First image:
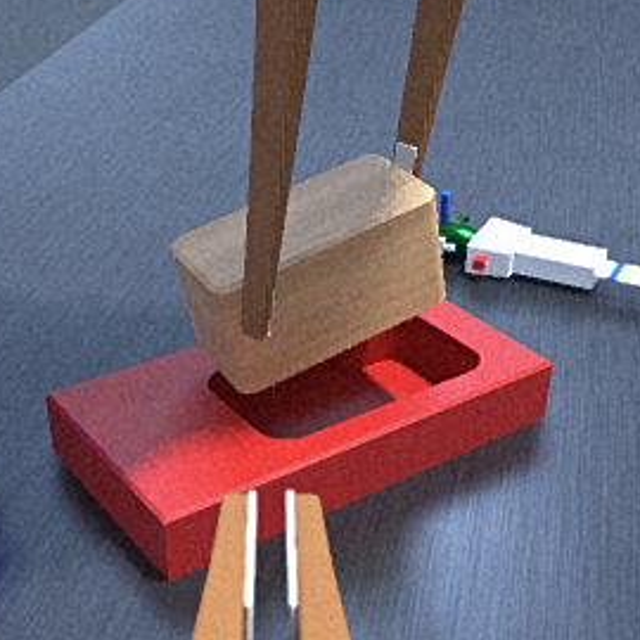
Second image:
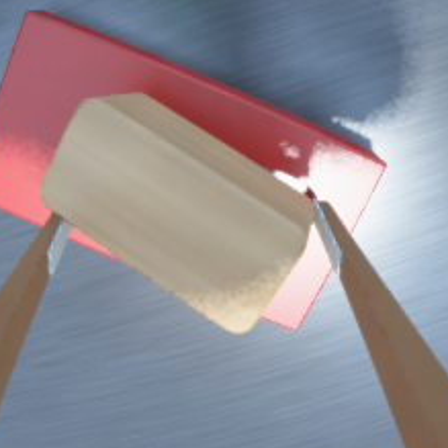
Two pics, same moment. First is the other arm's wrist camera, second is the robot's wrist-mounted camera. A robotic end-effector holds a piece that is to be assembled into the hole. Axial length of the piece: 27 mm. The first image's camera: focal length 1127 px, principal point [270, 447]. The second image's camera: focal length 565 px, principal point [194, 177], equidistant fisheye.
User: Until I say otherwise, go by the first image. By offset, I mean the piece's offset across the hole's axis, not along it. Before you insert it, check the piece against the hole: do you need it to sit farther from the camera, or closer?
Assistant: Closer

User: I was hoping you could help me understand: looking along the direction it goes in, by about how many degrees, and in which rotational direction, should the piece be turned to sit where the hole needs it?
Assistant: 7° counterclockwise

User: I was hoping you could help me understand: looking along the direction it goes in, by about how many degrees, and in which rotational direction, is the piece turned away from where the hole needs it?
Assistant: 7° clockwise

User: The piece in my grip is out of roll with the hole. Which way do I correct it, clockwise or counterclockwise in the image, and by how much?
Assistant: Counterclockwise, by 7°.

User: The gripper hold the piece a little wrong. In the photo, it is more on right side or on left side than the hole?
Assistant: Left side

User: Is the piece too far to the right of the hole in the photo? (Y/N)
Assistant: N

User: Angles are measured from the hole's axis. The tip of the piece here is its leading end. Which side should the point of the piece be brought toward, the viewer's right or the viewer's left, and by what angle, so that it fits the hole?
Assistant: The viewer's left, 10°

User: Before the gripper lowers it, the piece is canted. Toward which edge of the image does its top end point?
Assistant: Left

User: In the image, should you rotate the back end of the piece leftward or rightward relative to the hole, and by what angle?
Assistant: Rightward, 10°

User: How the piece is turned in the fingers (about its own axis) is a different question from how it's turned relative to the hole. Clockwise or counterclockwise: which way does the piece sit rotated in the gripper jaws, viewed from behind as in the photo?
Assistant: Clockwise

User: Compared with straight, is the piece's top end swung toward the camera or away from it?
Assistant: The top end is swung toward the camera.

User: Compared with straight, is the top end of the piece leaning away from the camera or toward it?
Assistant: Toward

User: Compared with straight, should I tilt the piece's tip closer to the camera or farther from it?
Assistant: Closer to the camera.
